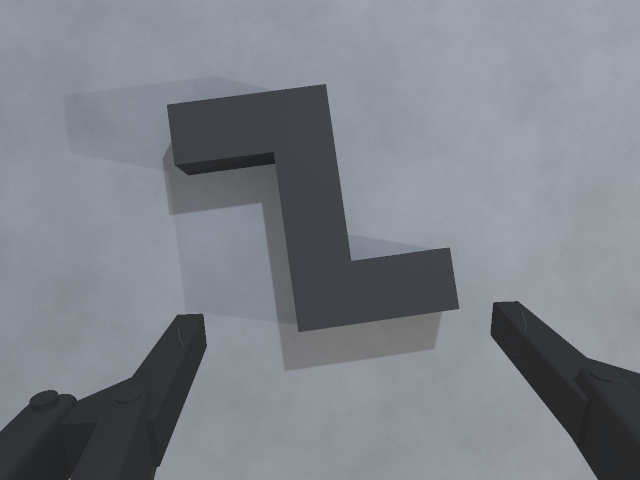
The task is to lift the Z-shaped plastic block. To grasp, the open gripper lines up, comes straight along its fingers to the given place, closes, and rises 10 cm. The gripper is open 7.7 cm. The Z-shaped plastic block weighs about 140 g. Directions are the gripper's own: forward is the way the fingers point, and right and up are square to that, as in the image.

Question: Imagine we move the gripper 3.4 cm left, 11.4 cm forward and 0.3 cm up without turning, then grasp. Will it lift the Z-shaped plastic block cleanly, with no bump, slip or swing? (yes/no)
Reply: no

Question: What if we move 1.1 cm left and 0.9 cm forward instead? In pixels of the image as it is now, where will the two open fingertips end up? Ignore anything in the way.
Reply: [172, 317] and [441, 306]

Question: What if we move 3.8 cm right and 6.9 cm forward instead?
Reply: [331, 246] and [517, 239]

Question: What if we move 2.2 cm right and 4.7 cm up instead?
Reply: [279, 148] and [598, 138]

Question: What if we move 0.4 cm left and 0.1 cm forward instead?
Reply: [190, 329] and [474, 318]
